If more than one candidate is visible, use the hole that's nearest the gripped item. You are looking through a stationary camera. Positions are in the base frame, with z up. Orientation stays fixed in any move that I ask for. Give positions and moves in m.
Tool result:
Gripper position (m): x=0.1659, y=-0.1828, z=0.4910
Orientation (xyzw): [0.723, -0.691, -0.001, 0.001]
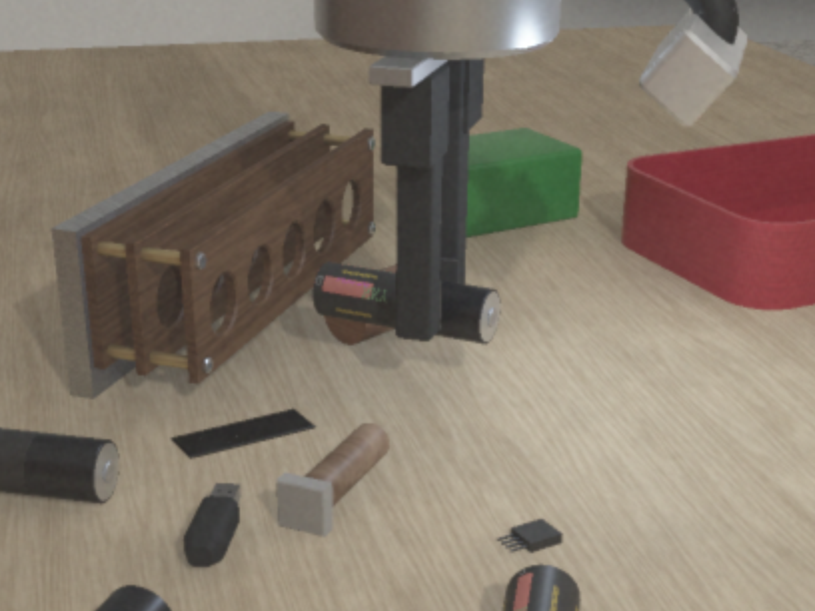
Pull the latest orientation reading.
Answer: [0.723, -0.691, -0.001, 0.001]
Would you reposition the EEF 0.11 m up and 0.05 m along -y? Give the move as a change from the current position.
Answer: x=0.0000, y=-0.0500, z=0.1100
